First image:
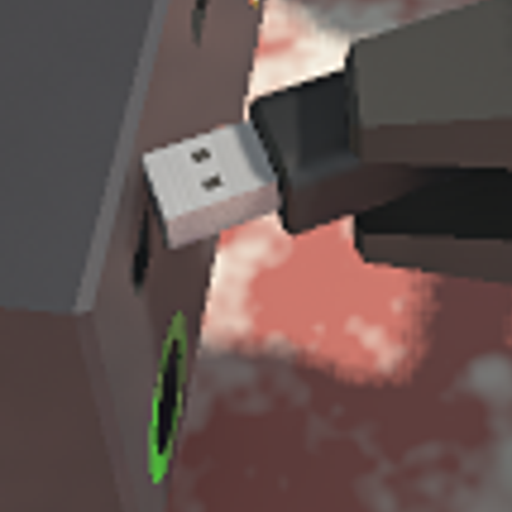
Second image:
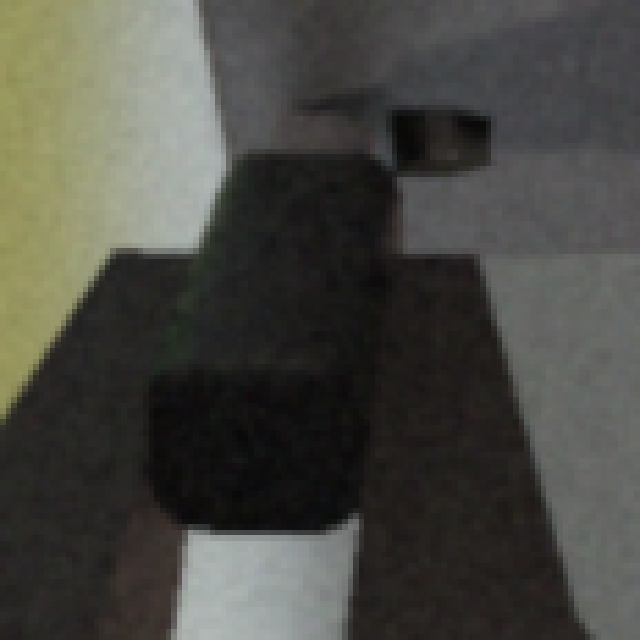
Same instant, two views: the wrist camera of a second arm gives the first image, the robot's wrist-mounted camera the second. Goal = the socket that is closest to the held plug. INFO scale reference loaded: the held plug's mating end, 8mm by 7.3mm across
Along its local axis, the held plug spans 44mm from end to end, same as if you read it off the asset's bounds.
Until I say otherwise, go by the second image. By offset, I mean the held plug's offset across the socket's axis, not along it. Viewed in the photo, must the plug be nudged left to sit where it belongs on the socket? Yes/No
No

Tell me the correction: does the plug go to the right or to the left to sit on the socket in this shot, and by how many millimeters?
To the right, 9 millimeters

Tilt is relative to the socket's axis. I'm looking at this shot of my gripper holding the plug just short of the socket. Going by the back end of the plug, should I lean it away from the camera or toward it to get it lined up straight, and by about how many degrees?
Away from the camera, 28.5°

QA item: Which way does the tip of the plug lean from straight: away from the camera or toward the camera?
The tip leans 28.5° away from the camera.

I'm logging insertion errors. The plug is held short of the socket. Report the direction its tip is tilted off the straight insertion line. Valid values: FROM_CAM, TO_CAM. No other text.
FROM_CAM

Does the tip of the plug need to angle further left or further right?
Further left

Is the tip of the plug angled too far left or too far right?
Too far right

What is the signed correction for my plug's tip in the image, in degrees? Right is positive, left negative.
-3.2°
